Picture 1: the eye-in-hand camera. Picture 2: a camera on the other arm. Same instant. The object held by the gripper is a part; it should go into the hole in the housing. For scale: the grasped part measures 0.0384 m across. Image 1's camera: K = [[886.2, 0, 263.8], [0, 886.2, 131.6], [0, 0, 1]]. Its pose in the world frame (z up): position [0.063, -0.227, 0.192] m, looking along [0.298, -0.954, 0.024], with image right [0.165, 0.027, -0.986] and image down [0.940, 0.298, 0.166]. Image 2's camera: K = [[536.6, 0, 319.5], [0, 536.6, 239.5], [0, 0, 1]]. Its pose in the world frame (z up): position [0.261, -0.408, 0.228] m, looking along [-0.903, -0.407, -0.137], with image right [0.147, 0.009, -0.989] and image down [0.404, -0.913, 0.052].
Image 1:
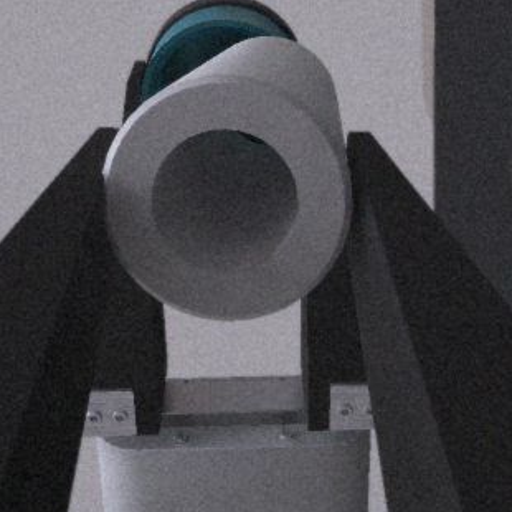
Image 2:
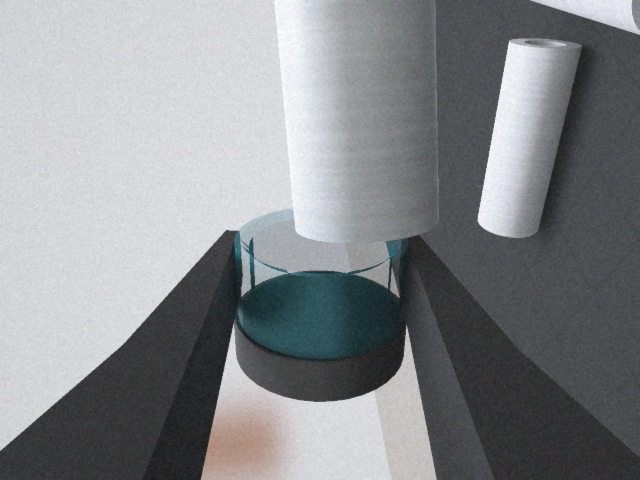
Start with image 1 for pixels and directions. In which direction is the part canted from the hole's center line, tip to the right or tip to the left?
Right
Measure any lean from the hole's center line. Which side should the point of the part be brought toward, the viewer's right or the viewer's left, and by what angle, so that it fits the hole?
The viewer's left, 5°
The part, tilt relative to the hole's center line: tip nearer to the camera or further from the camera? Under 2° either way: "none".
Further
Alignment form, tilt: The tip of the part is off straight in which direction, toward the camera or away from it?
The tip is off straight by 8° away from the camera.
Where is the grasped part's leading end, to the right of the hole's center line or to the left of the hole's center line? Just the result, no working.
Right
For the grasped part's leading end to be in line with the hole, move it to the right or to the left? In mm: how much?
Left, 12.1 mm
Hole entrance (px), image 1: (224, 102)
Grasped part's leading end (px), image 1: (268, 105)
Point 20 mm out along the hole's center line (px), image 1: (223, 122)
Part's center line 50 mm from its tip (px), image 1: (255, 134)
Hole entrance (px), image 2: (321, 236)
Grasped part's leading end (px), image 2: (366, 223)
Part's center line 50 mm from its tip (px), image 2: (355, 25)
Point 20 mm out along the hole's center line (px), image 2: (322, 165)
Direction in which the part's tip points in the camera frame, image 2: [0.08, 0.96, 0.27]
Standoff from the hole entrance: 4.2 mm
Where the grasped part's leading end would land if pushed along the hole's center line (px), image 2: (365, 237)
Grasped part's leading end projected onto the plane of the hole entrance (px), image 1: (267, 101)
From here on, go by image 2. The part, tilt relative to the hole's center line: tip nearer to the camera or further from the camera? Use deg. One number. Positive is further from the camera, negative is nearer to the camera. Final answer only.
-8
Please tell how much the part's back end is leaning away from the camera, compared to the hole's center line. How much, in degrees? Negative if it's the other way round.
8
